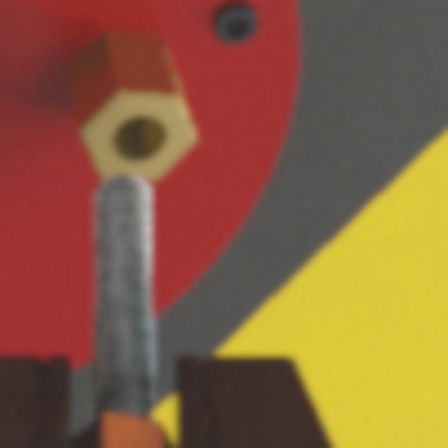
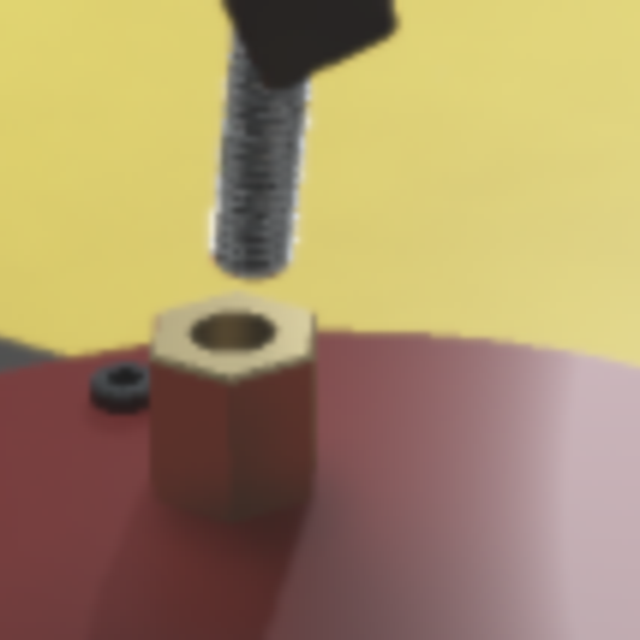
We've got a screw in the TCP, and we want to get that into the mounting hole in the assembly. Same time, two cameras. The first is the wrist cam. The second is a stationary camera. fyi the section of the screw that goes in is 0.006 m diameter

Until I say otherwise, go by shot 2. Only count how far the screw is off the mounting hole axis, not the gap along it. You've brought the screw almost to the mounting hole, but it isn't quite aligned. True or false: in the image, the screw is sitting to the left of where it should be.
False
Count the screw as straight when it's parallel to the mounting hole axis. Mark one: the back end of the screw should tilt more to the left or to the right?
left
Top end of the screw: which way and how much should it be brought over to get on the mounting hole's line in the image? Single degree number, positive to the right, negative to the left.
-5°
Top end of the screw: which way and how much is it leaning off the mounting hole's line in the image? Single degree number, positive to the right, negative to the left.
5°
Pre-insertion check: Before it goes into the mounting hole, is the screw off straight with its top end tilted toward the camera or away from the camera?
Its top end is tilted 9° toward the camera.
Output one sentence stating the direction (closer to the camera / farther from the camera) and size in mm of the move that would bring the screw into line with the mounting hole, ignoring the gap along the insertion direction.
Move it 3.0 mm farther from the camera.
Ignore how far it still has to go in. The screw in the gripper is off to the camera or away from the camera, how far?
To the camera, 3.0 mm.
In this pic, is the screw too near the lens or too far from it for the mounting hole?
Too near
